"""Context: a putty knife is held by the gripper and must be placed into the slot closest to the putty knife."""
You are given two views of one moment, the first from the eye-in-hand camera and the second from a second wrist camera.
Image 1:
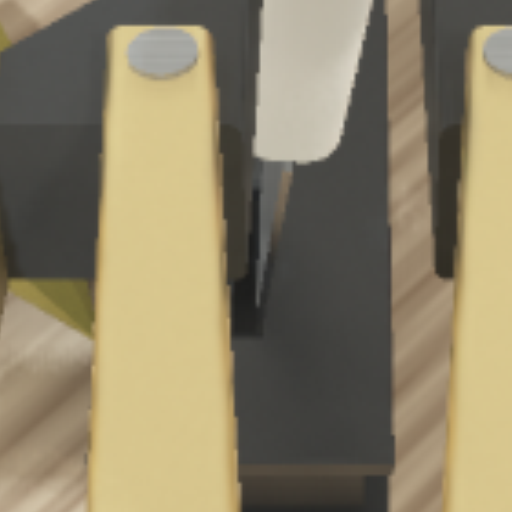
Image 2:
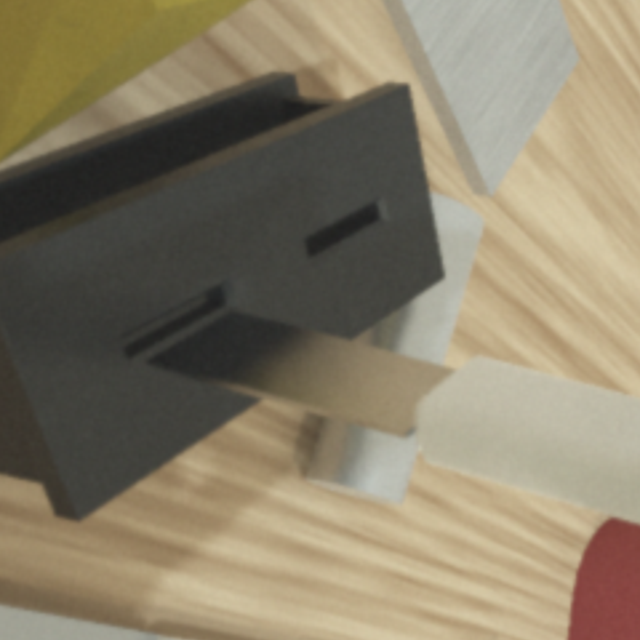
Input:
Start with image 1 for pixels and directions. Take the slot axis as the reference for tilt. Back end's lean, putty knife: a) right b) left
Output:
a

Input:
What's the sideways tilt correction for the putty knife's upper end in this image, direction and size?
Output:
Left, 6.2°

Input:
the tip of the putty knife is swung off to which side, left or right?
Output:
left

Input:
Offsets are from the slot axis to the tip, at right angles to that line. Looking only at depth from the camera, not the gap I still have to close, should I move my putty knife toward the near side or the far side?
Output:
Toward the far side.

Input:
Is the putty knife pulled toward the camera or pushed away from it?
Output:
pulled

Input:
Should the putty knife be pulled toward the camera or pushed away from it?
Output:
pushed

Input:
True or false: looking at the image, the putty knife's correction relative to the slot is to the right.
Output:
False

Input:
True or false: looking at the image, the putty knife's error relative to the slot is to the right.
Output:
True
